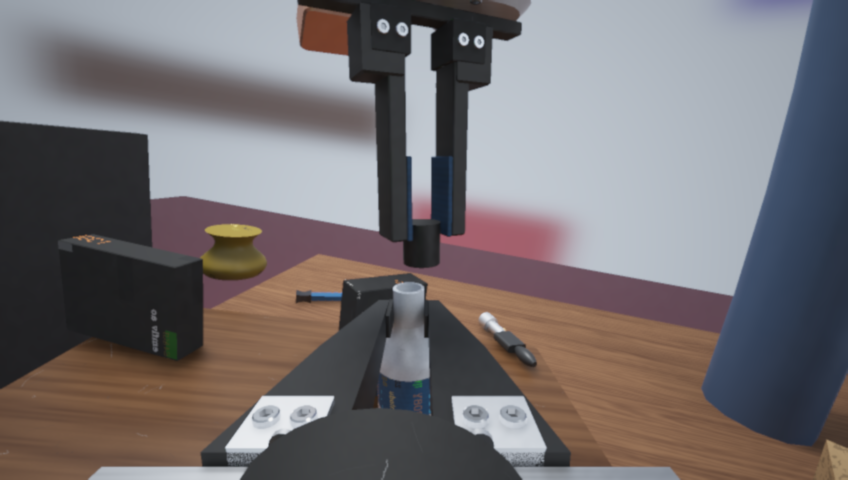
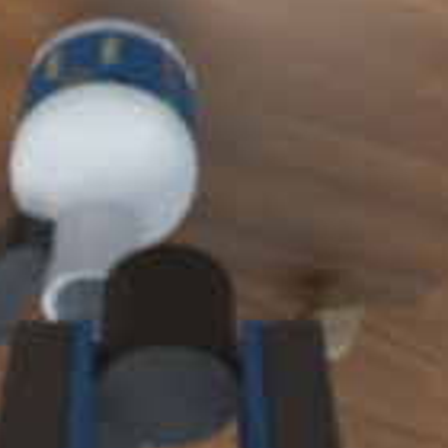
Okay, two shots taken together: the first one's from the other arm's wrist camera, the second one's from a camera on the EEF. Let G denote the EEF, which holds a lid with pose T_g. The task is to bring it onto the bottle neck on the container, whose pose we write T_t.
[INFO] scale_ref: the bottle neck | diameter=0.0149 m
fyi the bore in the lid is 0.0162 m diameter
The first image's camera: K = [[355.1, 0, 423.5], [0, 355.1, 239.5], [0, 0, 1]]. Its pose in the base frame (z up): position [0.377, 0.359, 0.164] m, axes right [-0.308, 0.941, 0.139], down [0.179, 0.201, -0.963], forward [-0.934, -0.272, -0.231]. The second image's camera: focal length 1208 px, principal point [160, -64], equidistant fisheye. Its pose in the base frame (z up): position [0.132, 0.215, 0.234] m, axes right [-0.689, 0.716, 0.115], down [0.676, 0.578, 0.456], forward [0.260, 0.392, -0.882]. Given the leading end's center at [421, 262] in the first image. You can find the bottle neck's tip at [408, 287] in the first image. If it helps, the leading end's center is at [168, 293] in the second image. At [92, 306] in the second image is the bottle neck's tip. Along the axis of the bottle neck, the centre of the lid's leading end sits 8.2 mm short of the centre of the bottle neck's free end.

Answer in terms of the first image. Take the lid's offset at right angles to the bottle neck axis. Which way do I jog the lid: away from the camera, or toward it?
toward
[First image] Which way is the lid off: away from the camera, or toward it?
away
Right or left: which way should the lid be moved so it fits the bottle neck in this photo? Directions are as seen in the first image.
left
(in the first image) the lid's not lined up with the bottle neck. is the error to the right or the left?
to the right
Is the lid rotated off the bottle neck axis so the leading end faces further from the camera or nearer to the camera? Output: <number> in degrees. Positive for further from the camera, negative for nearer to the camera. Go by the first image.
0
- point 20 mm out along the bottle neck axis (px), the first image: [408, 247]
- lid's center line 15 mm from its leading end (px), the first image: [421, 234]
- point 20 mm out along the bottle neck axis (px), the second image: [84, 398]
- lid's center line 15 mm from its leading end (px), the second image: [167, 365]
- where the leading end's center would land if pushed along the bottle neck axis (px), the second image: [168, 258]
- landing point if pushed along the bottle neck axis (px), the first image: [421, 278]
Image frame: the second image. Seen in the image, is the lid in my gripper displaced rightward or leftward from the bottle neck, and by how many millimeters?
Rightward, 11.1 mm
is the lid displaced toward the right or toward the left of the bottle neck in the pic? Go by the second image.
toward the right
